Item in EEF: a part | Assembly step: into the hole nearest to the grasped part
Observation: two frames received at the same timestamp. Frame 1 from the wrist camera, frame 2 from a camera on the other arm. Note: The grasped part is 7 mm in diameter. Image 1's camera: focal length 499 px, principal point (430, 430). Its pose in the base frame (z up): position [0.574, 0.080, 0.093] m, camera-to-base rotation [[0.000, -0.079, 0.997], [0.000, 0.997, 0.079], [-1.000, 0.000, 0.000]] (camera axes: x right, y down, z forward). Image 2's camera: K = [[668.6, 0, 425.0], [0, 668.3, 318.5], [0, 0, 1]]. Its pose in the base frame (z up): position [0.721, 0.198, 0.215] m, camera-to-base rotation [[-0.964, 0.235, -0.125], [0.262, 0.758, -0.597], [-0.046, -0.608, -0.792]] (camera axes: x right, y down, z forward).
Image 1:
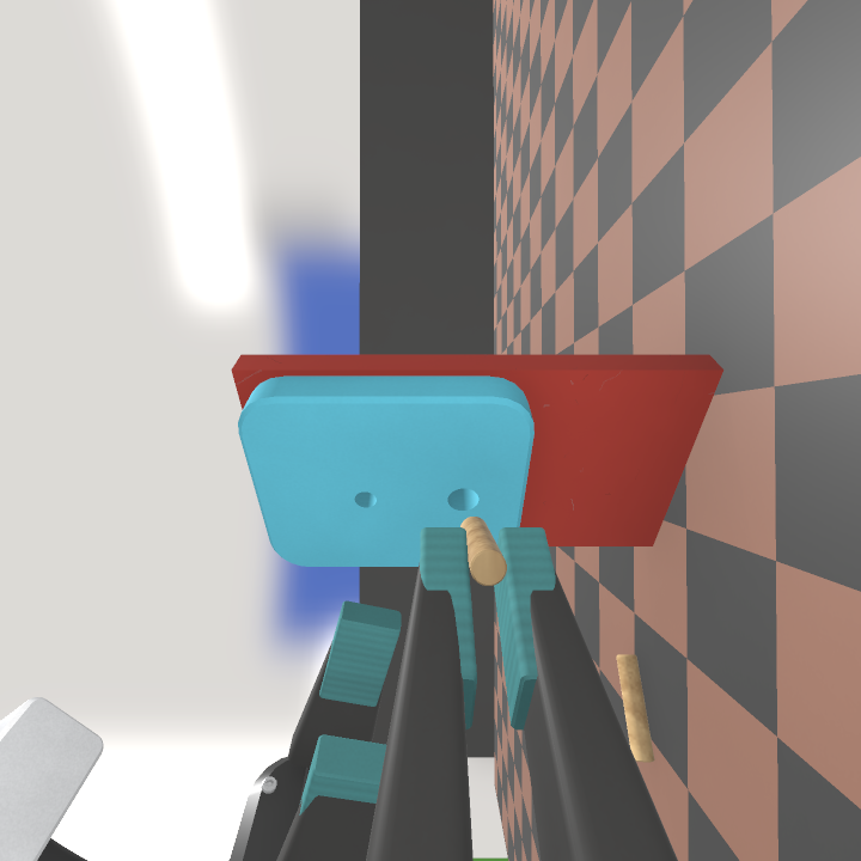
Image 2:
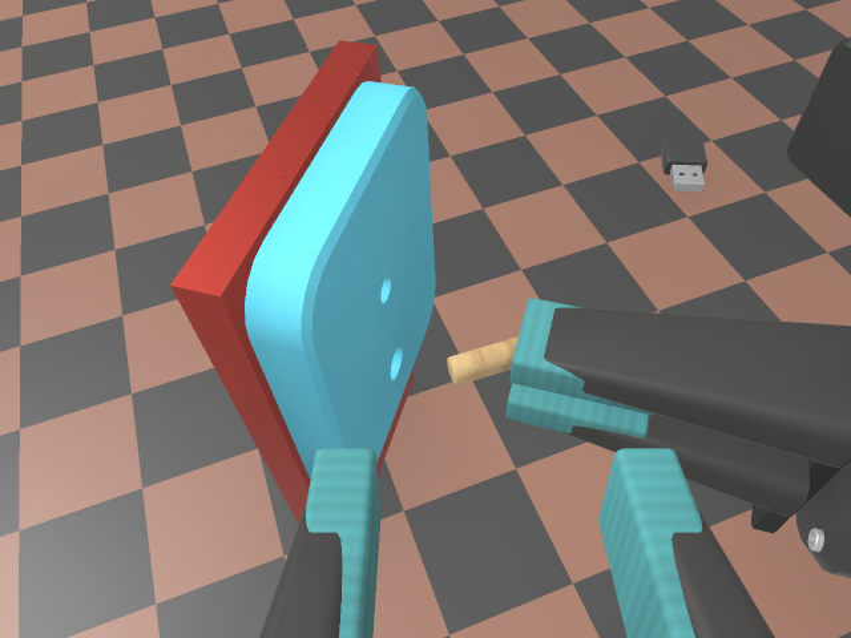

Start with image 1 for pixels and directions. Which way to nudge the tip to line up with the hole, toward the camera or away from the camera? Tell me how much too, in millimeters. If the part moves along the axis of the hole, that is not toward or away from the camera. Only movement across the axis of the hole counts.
away, 1.9 mm
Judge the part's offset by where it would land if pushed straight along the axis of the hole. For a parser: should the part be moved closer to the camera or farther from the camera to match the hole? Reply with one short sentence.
It should be moved farther from the camera.
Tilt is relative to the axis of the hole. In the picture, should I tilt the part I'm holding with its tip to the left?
No
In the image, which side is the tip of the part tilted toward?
Left
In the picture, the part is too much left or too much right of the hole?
Too much right
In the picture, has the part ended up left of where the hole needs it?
No
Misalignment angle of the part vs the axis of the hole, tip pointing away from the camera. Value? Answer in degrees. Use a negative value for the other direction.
+34.8
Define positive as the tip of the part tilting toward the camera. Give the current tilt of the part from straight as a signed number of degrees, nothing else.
-34.8
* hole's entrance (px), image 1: (463, 499)
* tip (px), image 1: (473, 529)
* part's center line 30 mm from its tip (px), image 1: (487, 565)
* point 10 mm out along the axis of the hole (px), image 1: (465, 527)
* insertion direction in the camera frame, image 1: [0.00, -0.60, 0.80]
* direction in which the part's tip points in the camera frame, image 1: [0.00, -0.03, 1.00]
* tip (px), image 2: (451, 371)
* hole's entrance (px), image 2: (396, 362)
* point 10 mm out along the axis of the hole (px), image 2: (437, 372)
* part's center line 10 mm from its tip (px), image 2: (490, 359)
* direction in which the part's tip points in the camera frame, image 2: [-0.95, 0.27, -0.16]
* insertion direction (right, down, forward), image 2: [-0.96, -0.20, 0.21]
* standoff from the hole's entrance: 12.8 mm
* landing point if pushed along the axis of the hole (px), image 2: (399, 359)
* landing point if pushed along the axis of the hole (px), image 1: (470, 494)
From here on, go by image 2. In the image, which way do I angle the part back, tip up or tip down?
Tip up
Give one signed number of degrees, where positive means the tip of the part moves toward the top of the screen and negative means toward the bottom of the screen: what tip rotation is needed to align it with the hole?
29.0
